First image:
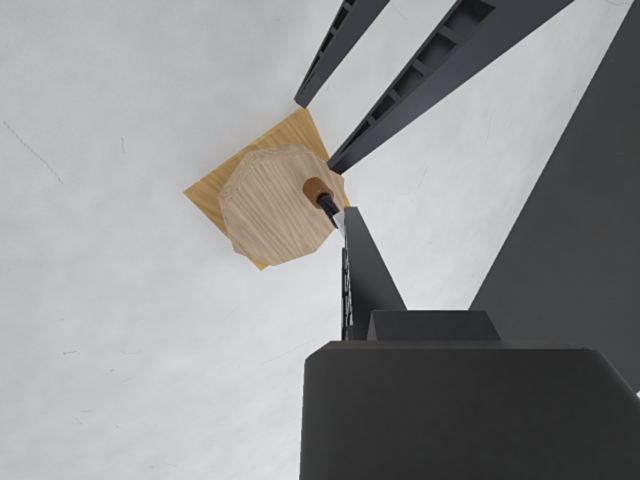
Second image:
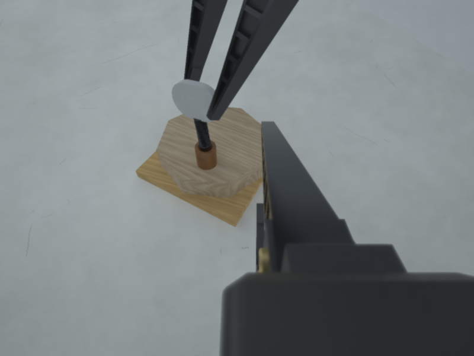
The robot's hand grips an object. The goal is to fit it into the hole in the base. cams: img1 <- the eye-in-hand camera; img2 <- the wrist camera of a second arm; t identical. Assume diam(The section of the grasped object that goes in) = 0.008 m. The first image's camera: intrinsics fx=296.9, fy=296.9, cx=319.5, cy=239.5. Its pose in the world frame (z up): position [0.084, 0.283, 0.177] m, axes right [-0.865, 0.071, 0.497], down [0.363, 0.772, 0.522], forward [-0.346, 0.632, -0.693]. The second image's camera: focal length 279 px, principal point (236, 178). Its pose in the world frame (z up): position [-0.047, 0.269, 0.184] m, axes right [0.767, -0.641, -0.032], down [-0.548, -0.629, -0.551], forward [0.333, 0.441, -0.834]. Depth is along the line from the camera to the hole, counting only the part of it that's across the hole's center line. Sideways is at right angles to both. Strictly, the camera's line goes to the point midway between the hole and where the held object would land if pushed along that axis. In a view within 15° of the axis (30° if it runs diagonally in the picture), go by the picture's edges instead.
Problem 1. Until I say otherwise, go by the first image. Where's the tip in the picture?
(324, 200)
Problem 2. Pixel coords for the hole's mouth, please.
(323, 199)
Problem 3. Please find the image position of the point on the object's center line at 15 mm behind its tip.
(335, 216)
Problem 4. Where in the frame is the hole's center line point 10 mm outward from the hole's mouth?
(331, 207)
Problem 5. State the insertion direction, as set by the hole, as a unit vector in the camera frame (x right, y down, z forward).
[-0.42, -0.57, 0.70]
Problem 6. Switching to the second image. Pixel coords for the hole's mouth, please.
(205, 146)
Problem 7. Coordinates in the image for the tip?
(205, 144)
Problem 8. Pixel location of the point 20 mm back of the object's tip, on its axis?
(200, 119)
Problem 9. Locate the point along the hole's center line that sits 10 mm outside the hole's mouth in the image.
(204, 135)
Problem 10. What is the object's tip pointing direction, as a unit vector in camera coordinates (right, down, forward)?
[0.08, 0.71, 0.70]
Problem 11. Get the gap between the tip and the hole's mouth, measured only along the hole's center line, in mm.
1.6 mm
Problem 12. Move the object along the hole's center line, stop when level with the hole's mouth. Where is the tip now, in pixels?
(205, 146)
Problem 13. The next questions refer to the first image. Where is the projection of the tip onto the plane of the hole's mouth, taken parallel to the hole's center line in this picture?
(323, 199)
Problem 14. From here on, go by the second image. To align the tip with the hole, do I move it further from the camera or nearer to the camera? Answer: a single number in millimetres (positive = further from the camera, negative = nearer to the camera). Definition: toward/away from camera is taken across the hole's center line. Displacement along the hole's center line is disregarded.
0.0
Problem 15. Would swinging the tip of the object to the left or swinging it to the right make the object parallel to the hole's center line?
left
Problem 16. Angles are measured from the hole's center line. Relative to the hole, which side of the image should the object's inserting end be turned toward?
Left
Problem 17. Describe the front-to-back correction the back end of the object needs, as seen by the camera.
Leaning toward the camera
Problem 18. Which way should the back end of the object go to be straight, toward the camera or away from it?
Toward the camera, by 8°.
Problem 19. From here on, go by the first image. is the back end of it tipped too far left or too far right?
left
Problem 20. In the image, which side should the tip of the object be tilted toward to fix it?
Left
